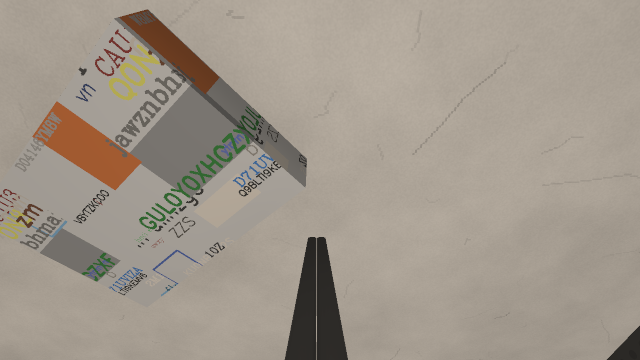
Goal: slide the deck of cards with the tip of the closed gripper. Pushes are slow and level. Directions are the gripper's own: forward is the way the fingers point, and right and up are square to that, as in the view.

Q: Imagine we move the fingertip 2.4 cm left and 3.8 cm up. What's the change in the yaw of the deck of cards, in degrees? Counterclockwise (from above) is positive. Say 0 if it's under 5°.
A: 20

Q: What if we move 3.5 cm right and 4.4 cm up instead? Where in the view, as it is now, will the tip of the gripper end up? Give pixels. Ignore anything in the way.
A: (425, 152)
